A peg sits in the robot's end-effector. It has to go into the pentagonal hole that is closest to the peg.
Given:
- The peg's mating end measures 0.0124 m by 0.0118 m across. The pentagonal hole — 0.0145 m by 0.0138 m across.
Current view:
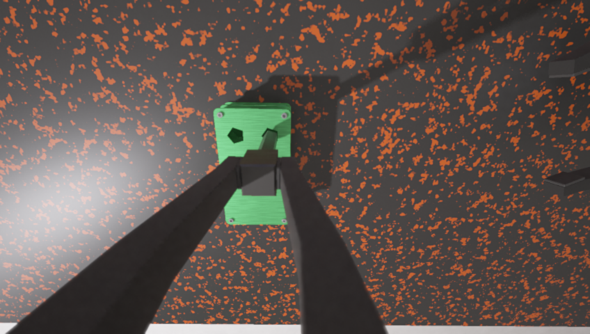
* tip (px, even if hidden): (270, 137)
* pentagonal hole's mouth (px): (270, 136)

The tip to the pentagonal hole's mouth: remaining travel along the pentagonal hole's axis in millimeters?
Can't tell exactly at this size: roughly 0 to 11 mm. A closer look would settle it.
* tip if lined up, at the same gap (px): (269, 137)
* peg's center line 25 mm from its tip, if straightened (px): (268, 146)
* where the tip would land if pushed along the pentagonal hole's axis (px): (271, 136)

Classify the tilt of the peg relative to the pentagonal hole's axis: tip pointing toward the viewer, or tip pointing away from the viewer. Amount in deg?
0 degrees

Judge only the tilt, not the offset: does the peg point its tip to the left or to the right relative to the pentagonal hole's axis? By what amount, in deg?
0 degrees
